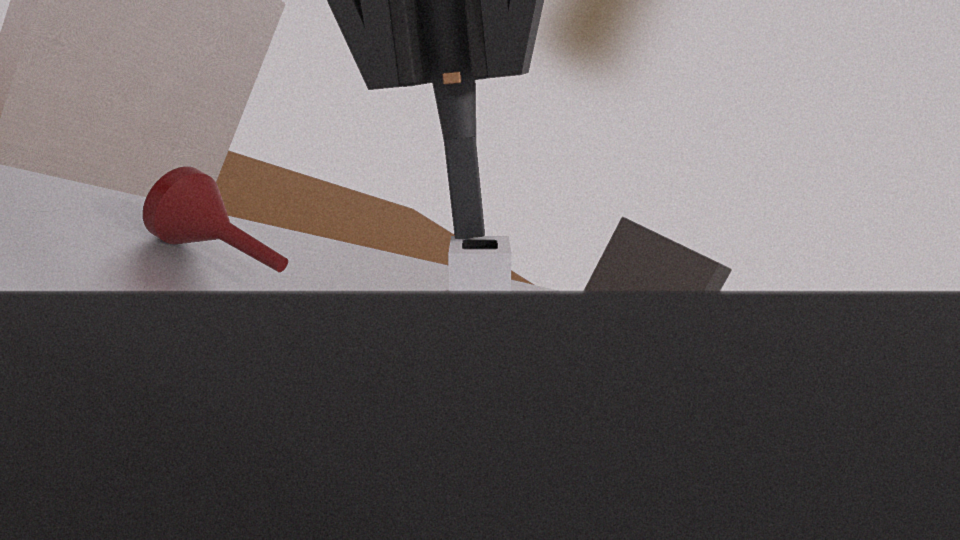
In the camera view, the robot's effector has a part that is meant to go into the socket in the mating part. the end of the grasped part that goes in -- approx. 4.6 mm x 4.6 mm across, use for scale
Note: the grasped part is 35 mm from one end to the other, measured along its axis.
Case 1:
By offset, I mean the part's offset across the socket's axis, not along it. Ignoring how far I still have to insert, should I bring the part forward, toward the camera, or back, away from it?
I should bring it forward.

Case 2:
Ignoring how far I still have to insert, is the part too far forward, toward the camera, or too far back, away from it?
It's too far back.

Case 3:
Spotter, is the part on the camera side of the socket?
No

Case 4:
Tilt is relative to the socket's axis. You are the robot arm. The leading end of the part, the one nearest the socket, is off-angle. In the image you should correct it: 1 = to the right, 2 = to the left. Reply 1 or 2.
2

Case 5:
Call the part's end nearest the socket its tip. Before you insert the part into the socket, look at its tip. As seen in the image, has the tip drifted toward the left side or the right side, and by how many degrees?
The right side, 5 degrees

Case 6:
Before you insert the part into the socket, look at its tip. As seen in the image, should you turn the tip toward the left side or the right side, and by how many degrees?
The left side, 5 degrees

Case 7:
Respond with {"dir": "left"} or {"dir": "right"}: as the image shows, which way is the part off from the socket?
{"dir": "left"}

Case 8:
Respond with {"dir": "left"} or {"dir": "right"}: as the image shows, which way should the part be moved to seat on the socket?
{"dir": "right"}
